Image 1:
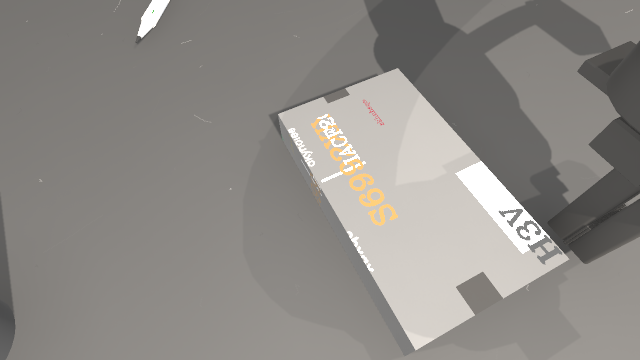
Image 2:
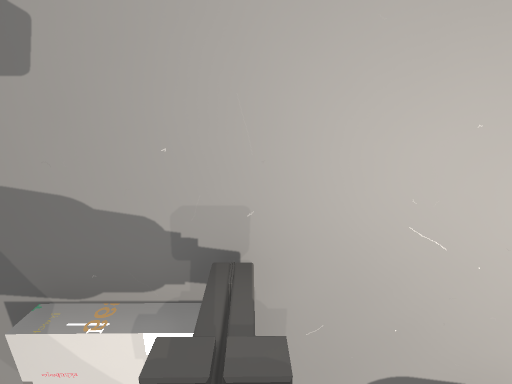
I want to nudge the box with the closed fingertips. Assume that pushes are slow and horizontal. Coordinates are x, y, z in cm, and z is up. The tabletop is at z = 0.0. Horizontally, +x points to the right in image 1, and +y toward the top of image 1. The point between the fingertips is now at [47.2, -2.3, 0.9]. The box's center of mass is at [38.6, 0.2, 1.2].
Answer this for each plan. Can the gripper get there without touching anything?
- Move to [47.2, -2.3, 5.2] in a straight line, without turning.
Yes.
